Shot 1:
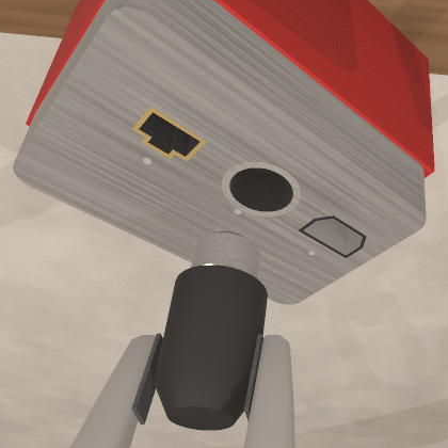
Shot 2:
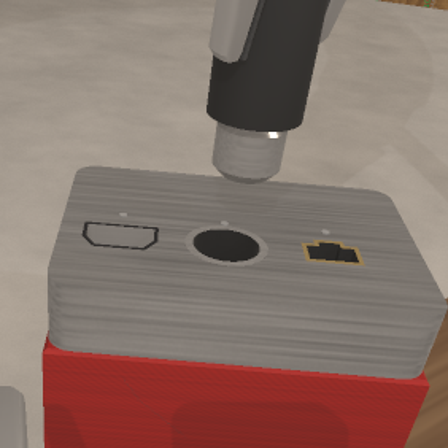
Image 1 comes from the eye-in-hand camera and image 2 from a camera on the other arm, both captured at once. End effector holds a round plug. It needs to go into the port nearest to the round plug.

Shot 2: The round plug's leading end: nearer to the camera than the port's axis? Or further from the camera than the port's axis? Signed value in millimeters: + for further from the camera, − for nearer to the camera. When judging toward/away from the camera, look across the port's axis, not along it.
+8.1
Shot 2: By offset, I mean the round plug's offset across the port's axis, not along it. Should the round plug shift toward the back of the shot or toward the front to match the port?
Toward the front
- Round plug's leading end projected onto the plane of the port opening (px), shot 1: (236, 200)
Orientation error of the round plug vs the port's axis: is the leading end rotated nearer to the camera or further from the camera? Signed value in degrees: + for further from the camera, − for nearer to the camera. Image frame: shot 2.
0
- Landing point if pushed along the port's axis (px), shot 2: (234, 230)
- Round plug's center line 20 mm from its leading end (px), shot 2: (258, 87)
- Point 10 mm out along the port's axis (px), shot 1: (257, 220)
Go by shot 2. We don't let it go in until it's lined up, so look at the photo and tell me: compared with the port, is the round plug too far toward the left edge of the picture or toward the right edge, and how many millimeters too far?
Toward the right edge, 1.4 mm
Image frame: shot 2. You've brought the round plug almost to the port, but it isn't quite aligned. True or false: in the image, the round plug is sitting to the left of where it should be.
False
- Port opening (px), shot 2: (226, 245)
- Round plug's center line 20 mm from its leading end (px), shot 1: (218, 312)
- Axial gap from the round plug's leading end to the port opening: 14.9 mm
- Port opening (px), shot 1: (261, 190)
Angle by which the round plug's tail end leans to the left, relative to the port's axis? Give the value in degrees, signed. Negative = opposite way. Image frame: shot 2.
0
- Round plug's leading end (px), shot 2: (244, 174)
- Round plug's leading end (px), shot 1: (229, 245)
